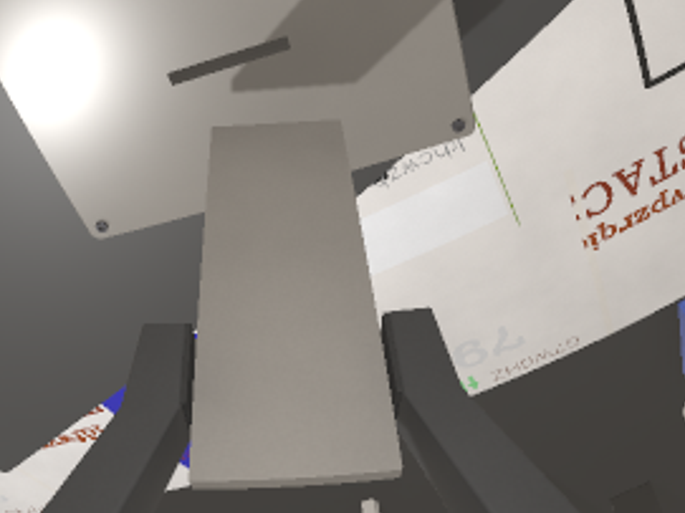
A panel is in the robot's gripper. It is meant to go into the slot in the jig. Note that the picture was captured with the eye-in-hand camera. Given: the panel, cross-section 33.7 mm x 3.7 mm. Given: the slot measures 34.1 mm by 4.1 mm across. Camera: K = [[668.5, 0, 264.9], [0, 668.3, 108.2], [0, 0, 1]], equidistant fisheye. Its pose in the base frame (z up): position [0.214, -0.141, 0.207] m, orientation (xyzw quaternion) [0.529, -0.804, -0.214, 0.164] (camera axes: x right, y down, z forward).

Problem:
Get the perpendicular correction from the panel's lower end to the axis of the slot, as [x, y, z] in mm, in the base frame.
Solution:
[17.1, 6.2, 0.0]

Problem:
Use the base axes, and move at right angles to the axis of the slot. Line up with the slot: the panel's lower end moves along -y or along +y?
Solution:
+y

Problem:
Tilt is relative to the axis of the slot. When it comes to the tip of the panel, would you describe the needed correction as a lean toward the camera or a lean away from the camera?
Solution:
Away

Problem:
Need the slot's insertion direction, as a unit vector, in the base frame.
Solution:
[0.00, 0.00, -1.00]

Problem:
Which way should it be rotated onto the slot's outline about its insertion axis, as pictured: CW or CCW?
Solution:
CCW

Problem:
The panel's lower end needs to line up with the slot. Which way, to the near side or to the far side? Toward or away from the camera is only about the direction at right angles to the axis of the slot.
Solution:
Near side

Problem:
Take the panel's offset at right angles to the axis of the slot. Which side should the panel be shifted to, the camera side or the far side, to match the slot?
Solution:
The camera side, 13.7 mm.

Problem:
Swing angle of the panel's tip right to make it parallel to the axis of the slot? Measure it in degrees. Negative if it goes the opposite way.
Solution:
-1.1

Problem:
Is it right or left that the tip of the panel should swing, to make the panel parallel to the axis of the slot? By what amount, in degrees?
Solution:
Left, 1.1 degrees

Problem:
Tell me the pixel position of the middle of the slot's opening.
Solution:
(228, 61)

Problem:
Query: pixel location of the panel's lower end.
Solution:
(276, 128)

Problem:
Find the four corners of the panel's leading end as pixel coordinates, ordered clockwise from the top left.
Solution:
(211, 126), (340, 119), (340, 130), (213, 137)

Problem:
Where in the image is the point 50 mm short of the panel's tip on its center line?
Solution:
(284, 270)

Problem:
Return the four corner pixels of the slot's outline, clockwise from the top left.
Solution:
(166, 73), (286, 35), (291, 48), (172, 85)

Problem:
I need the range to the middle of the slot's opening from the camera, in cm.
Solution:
17.9 cm

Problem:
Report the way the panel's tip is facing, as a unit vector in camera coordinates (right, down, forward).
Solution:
[-0.02, -0.55, 0.83]

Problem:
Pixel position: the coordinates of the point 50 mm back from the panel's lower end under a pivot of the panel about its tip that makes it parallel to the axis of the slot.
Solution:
(289, 263)

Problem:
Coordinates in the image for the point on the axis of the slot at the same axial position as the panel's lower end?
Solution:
(227, 84)

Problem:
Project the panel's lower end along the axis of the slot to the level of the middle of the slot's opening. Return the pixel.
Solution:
(274, 103)
